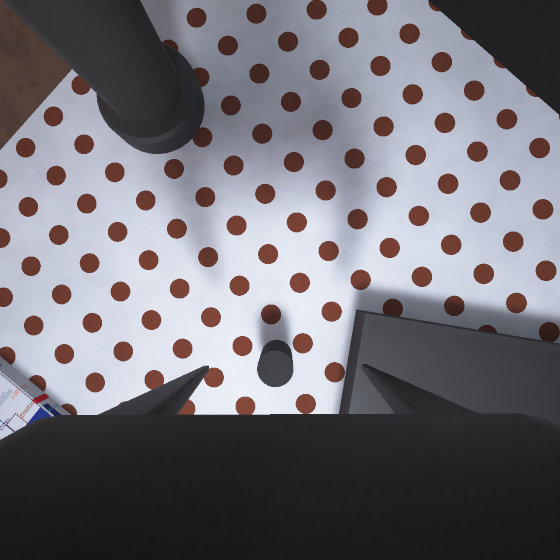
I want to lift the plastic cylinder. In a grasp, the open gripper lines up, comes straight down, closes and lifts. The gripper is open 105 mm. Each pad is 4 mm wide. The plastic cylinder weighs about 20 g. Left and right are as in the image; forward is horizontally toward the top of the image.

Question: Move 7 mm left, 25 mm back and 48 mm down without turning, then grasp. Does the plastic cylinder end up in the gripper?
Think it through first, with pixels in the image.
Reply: Open fingertips: [217, 375] and [335, 374]
Their height above the table: 10 mm
Way in: clear.
The fingers overlap it by 23 mm from their tips.
They meet a corner or a slope.
That's too steep for friction to hold.
Answer: No.

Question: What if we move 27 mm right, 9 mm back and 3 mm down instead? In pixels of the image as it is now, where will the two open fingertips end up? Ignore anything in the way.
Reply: [248, 379] and [399, 378]

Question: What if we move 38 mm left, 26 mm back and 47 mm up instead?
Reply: [100, 455] and [314, 455]

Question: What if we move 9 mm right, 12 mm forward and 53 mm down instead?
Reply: [237, 332] and [351, 331]

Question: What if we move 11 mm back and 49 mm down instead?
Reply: [226, 359] and [342, 358]
